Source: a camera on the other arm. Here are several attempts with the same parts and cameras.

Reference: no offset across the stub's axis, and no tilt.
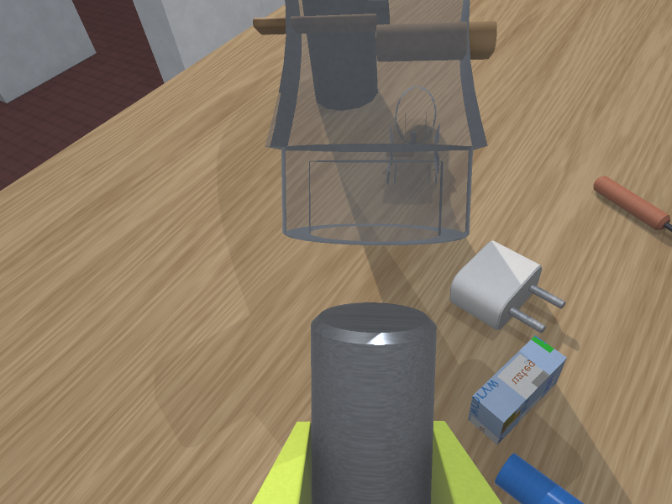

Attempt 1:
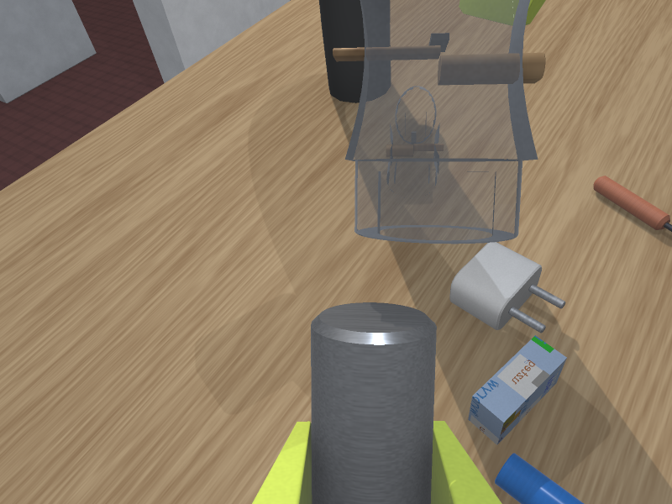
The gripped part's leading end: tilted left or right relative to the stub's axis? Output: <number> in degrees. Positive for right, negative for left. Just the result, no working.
0
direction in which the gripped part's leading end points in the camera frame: [0.00, 0.99, 0.15]

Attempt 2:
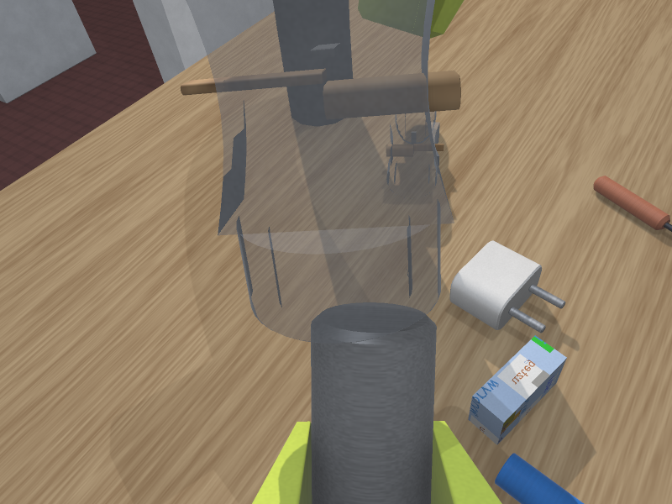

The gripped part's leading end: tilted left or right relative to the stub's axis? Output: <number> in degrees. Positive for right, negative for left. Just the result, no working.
5
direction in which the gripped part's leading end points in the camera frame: [0.09, 0.90, 0.42]

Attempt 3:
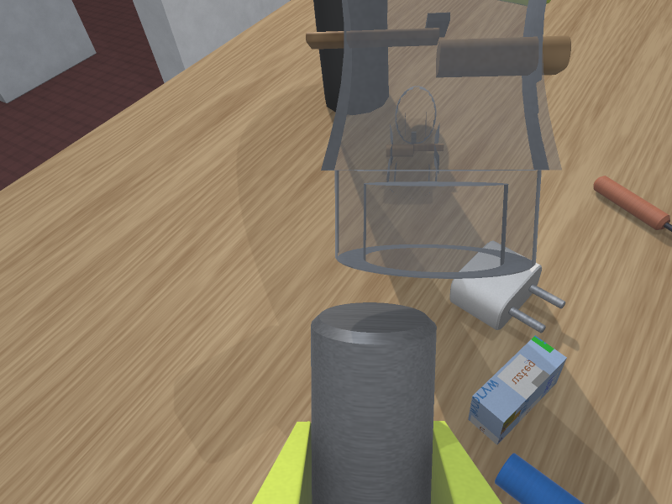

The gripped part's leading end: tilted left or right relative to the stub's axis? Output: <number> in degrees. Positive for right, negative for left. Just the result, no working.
0
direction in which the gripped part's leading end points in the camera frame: [0.00, 0.99, 0.16]

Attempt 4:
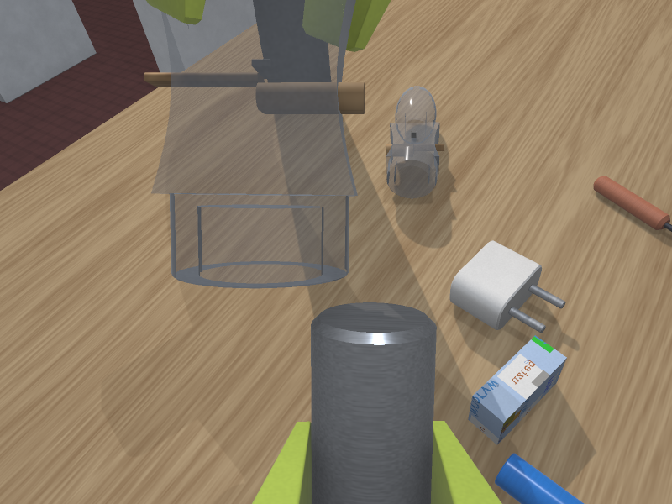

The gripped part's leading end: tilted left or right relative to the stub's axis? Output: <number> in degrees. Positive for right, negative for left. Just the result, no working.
-1
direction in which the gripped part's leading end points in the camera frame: [-0.01, 0.99, 0.12]

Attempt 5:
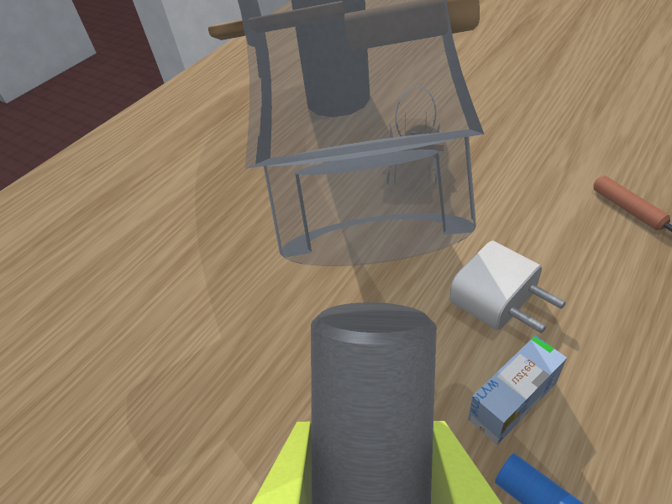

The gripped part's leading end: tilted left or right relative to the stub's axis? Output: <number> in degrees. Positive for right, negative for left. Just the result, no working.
8
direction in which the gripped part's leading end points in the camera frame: [0.15, 0.96, 0.26]

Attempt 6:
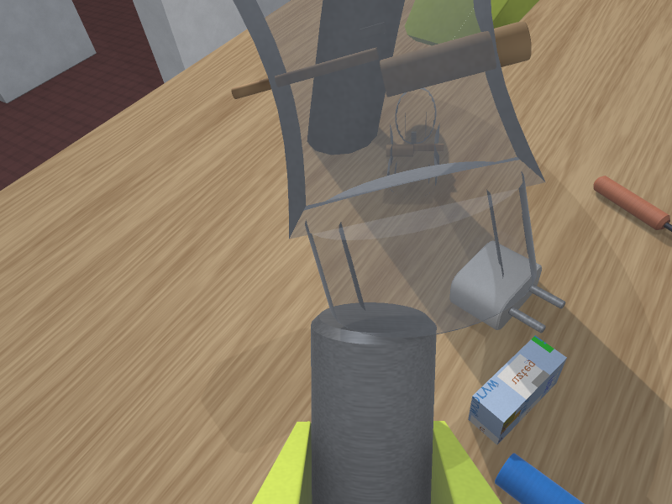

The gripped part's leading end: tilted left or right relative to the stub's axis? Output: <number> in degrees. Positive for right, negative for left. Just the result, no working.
13
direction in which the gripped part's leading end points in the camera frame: [0.26, 0.90, 0.34]

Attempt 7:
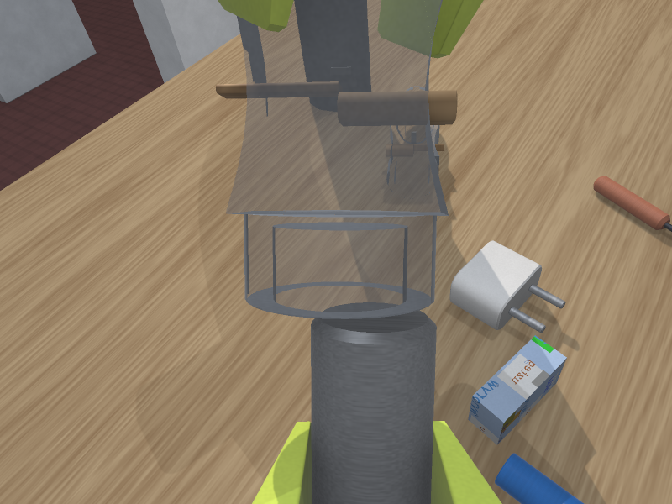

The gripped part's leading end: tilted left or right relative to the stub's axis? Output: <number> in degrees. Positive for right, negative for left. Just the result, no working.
0
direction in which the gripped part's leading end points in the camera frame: [0.00, 0.99, 0.11]
